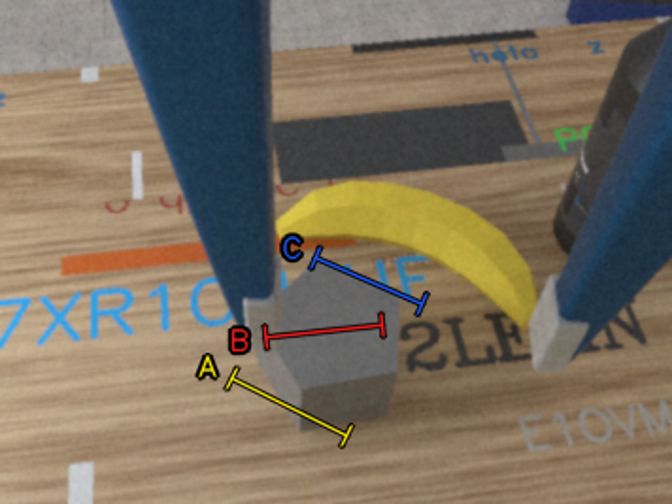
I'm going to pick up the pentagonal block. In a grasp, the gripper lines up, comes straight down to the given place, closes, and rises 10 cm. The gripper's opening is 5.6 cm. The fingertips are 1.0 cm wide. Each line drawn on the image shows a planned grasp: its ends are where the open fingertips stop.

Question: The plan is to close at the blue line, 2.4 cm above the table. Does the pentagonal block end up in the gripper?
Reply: No.
